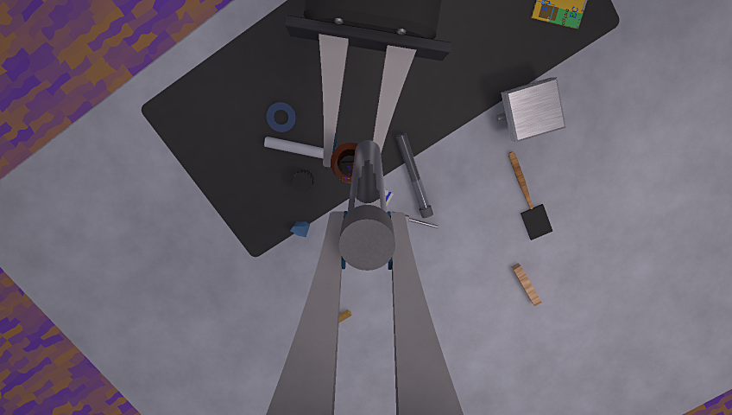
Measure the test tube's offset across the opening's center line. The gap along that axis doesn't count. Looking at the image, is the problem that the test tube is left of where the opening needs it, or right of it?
It's right of it.
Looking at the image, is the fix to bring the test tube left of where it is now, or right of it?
The fix is to bring it left.
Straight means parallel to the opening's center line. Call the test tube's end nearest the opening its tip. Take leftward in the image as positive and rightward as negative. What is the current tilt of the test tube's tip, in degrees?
-3°
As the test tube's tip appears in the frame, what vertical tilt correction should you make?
Tip tilted down
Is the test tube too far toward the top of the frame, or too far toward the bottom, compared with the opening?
Too far toward the top
